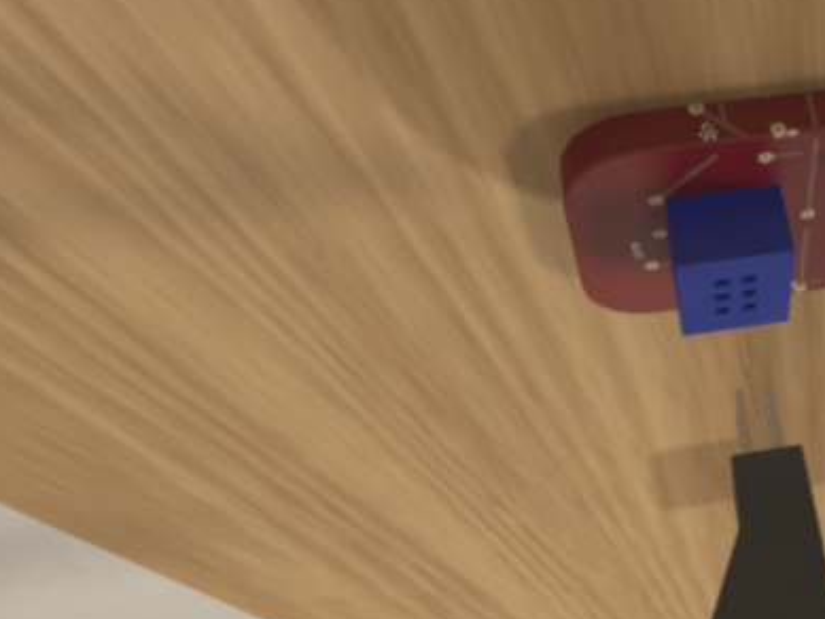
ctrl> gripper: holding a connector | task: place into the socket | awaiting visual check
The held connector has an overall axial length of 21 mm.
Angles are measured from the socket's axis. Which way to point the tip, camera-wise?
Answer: Toward the camera.
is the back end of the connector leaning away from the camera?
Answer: no
